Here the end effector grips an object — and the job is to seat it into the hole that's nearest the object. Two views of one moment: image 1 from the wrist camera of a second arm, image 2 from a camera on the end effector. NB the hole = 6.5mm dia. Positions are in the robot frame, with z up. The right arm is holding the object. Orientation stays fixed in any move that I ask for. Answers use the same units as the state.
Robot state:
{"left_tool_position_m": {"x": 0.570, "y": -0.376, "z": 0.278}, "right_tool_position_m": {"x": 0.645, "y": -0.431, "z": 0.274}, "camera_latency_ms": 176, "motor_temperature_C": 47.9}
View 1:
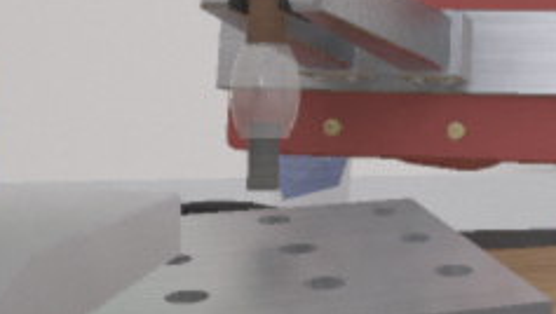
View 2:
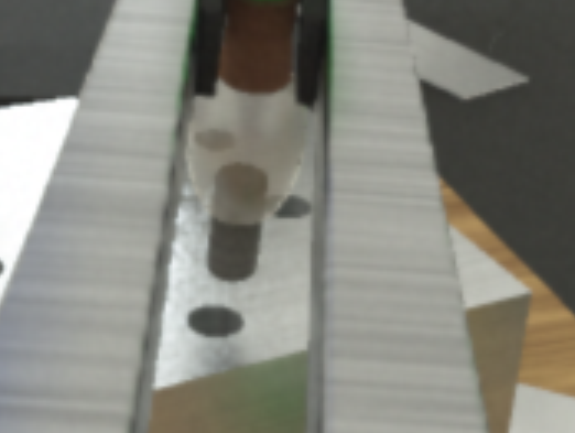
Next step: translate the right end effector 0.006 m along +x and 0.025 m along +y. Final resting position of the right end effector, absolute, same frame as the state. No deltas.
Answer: {"x": 0.651, "y": -0.406, "z": 0.274}
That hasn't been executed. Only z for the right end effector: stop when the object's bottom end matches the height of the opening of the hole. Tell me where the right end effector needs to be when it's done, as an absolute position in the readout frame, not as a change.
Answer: {"x": 0.645, "y": -0.431, "z": 0.268}
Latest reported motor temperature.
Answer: 47.9 C
